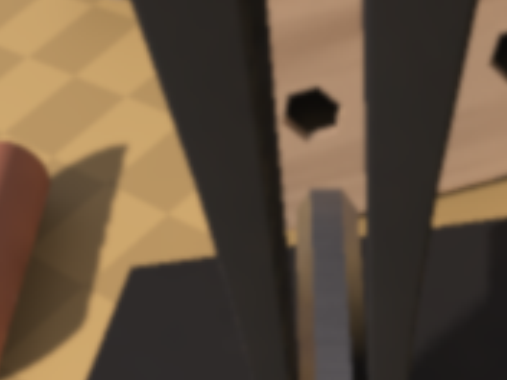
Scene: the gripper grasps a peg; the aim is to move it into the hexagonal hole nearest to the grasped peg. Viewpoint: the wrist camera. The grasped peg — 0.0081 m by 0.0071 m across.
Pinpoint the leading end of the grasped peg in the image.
[327, 210]
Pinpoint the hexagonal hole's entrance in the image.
[312, 114]
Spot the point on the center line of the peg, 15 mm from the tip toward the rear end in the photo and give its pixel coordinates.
[330, 293]
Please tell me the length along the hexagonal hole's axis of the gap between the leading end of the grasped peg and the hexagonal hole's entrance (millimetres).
26.7
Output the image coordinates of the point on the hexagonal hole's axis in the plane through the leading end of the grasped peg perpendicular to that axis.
[306, 231]
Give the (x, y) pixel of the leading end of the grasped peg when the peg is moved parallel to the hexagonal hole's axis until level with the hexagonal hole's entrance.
[330, 93]
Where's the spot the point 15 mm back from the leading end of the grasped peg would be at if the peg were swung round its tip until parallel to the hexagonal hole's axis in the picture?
[324, 286]
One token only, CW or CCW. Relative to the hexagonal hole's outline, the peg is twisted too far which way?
CW
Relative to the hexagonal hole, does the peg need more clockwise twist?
No.
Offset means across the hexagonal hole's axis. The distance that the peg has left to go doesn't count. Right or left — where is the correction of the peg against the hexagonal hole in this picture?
Left
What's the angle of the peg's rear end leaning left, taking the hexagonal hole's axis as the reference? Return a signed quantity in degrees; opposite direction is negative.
-3
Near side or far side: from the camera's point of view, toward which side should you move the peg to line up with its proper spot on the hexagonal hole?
Far side
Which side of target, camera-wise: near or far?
Near.
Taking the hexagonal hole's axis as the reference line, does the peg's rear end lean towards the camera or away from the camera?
away
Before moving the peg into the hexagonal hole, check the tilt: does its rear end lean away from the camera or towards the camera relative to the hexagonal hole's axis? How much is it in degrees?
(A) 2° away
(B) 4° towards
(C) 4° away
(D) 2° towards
C
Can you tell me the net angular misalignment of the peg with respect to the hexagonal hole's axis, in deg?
5
